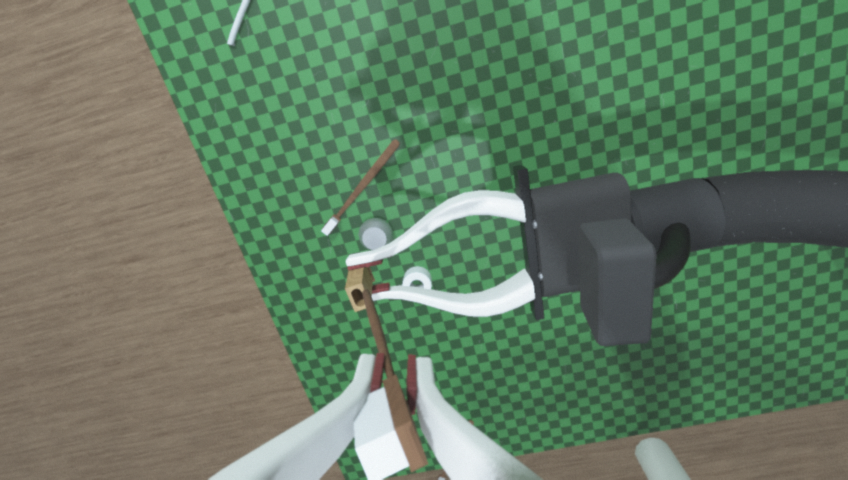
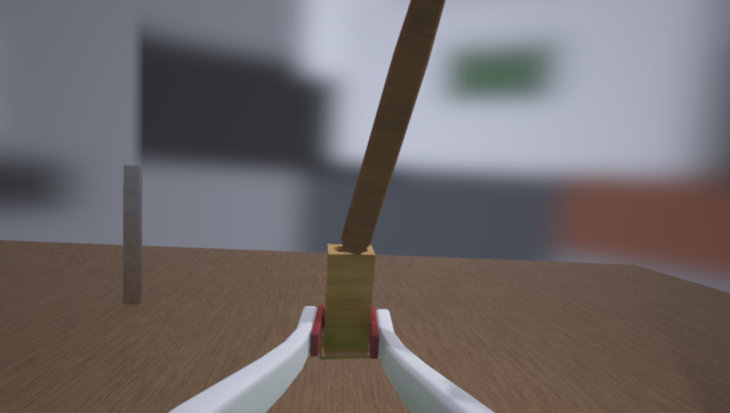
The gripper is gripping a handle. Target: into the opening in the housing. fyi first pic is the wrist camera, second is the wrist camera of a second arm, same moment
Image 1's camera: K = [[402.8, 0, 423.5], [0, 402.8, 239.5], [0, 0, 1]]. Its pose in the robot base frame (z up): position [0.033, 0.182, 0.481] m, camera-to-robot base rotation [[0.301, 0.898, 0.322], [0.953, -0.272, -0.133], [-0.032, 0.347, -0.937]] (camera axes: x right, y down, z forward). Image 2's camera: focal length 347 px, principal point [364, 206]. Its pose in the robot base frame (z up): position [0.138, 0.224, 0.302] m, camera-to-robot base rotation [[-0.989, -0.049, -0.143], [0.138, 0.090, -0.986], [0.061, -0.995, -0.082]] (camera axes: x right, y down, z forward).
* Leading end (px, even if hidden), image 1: [367, 295]
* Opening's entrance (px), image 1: [358, 297]
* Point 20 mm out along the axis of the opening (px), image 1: [356, 314]
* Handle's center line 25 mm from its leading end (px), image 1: [370, 306]
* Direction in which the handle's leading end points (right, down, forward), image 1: [-0.20, -0.09, 0.98]
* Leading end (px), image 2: [352, 251]
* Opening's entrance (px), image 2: [350, 249]
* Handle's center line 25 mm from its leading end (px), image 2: [373, 181]
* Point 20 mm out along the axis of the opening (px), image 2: [354, 192]
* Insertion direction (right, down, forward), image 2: [-0.07, 0.97, 0.22]
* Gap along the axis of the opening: 1 mm
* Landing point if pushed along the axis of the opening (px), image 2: [352, 255]
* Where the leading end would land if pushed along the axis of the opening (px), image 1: [367, 294]

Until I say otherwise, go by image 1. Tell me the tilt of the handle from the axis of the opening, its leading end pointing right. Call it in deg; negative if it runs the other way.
-4

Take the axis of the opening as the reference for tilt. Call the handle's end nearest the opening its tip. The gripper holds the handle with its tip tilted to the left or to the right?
The tip is tilted to the left.

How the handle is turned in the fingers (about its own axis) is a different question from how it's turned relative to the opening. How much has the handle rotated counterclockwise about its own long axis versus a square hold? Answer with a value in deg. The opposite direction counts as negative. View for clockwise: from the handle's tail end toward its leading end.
24

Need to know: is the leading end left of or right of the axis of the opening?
Right

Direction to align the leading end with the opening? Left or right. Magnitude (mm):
5 mm left

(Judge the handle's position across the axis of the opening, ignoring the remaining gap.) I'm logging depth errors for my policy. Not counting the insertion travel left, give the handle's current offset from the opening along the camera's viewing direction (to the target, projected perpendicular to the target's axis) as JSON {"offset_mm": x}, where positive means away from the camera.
{"offset_mm": -2}

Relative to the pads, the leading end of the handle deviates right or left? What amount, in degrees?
9 degrees left

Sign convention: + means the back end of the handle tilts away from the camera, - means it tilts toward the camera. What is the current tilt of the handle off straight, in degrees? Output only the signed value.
-14
